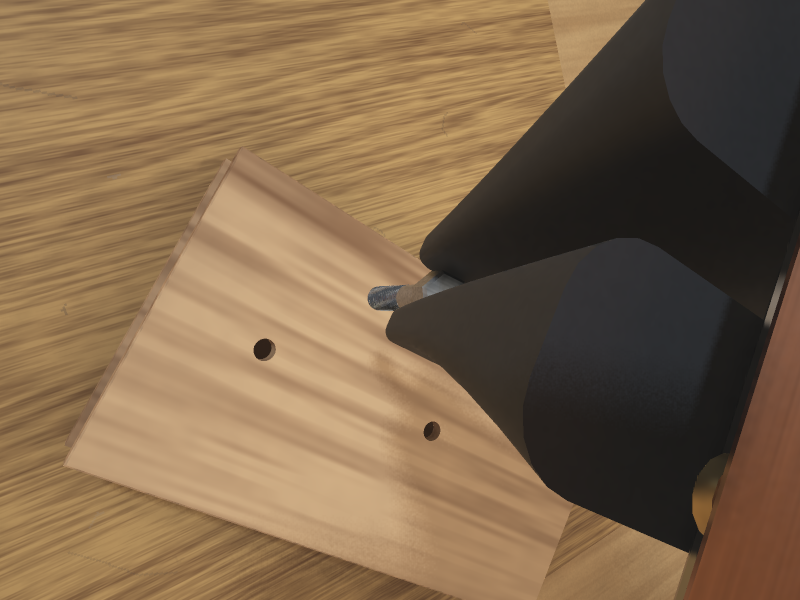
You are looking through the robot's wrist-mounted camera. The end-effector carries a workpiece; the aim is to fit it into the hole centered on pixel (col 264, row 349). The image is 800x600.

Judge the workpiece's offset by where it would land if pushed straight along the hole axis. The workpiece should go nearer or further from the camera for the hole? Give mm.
Nearer, 11 mm.

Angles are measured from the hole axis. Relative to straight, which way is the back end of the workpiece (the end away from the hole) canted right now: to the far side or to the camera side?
Camera side

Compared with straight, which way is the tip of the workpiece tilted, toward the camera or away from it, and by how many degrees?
Away from the camera, 5°

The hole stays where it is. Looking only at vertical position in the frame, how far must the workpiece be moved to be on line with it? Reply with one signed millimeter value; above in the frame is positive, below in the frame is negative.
-16 mm

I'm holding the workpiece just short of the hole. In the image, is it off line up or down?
up
